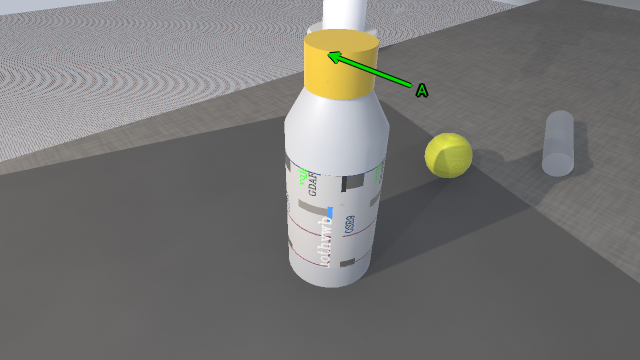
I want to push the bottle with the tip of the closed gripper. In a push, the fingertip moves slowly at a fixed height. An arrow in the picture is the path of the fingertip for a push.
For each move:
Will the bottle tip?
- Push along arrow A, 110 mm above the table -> Yes.
